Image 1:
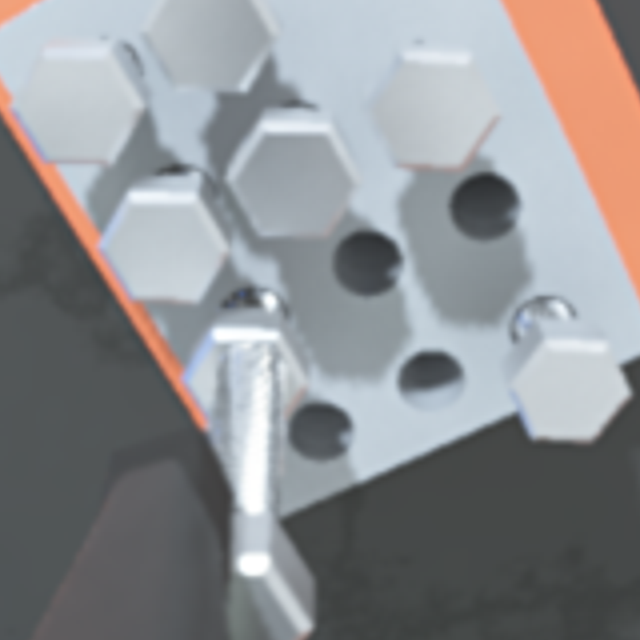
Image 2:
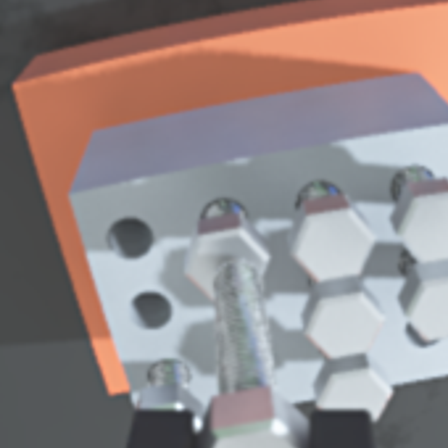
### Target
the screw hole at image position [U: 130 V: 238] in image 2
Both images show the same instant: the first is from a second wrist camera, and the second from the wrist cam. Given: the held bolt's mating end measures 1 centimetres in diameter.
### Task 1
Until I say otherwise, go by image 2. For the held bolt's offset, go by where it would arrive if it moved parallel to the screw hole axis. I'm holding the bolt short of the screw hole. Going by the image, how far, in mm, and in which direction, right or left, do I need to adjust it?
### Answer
23.8 mm, left
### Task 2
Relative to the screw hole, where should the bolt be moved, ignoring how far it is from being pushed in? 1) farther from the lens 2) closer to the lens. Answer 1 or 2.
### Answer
1
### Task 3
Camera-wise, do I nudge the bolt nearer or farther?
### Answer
farther
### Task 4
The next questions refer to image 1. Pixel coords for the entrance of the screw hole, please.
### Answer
(320, 432)
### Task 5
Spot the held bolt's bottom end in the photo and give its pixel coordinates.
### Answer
(251, 373)
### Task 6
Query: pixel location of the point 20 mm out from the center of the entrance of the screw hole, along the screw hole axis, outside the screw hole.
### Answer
(320, 494)
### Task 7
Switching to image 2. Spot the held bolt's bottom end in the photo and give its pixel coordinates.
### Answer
(237, 279)
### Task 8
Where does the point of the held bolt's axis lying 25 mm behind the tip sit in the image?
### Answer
(243, 345)
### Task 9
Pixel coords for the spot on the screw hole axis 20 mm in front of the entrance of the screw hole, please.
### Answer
(123, 279)
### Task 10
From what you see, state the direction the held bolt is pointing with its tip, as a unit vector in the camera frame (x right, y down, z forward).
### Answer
[-0.09, -0.56, 0.82]
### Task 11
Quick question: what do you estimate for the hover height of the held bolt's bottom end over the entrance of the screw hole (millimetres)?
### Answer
25.7
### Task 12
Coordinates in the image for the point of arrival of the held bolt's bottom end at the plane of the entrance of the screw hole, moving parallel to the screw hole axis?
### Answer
(233, 227)
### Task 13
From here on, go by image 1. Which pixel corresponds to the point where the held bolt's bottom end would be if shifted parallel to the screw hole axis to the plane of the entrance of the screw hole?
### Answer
(260, 304)
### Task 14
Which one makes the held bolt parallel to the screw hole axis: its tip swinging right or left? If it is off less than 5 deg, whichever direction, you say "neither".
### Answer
neither
